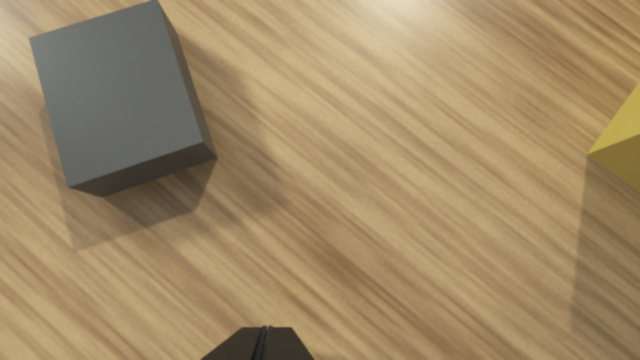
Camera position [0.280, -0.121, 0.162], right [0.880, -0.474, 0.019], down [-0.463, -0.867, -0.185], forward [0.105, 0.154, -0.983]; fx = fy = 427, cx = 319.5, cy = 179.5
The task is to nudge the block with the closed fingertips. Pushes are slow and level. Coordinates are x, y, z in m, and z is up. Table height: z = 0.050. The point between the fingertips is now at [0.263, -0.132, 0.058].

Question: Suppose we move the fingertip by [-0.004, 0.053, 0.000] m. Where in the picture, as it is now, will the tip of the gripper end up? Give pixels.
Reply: [157, 150]

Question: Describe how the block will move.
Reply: It slides along with almost no turn.
